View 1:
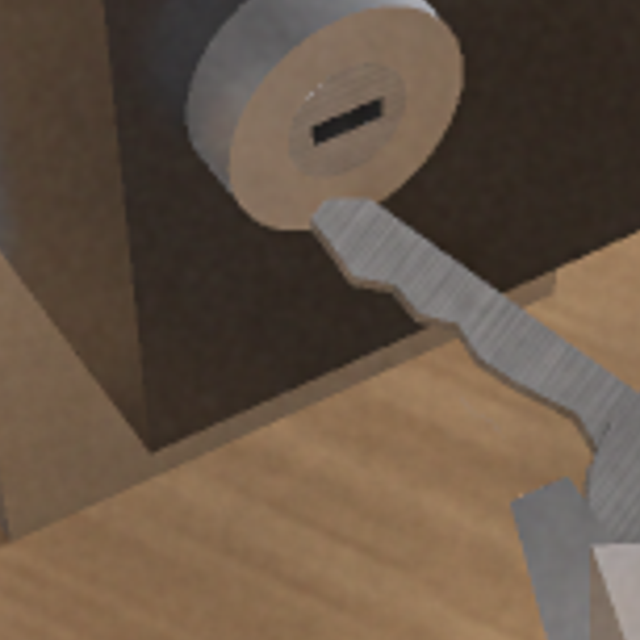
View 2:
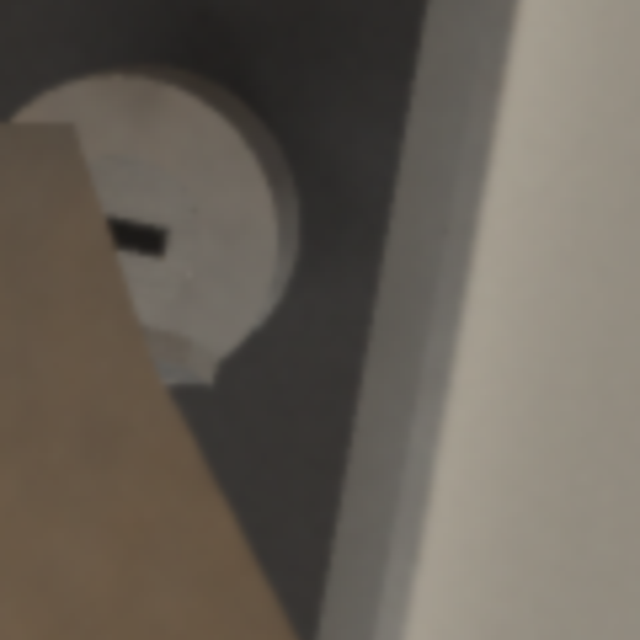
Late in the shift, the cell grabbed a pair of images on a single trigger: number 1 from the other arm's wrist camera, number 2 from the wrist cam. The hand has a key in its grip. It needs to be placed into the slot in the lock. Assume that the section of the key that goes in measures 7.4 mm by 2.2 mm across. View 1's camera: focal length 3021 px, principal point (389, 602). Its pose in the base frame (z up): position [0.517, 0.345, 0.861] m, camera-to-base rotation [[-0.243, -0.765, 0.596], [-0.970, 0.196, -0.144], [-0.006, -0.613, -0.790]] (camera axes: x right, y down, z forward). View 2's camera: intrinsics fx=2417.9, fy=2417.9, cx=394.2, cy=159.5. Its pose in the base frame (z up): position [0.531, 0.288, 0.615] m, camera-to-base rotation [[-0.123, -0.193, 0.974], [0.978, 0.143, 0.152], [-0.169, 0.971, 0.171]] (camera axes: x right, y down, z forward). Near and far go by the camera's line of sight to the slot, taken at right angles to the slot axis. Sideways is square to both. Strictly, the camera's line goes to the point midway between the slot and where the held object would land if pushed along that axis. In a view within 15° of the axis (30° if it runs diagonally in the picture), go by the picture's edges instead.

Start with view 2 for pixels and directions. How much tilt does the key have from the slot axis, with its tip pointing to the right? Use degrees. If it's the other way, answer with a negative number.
22

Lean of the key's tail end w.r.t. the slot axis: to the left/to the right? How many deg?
left, 22°

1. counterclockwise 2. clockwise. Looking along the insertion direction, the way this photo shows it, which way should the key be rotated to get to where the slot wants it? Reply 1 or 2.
2

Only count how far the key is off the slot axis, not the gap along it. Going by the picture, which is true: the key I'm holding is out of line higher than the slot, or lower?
lower

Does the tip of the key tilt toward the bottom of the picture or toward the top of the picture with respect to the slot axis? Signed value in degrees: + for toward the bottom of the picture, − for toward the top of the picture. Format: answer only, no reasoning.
24

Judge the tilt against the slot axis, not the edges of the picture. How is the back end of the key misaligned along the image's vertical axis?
Tilted up
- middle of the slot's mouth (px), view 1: (347, 121)
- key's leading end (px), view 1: (316, 213)
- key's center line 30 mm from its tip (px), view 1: (583, 405)
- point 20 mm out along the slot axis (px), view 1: (458, 247)
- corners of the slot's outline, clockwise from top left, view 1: (311, 125), (382, 95), (382, 116), (312, 146)
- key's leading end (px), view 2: (203, 370)
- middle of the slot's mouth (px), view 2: (121, 234)
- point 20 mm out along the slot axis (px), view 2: (44, 280)
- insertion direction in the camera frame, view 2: [0.17, -0.14, 0.97]
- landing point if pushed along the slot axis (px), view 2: (247, 331)
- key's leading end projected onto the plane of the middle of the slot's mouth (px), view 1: (239, 121)

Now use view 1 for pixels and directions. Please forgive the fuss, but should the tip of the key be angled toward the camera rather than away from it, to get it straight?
No
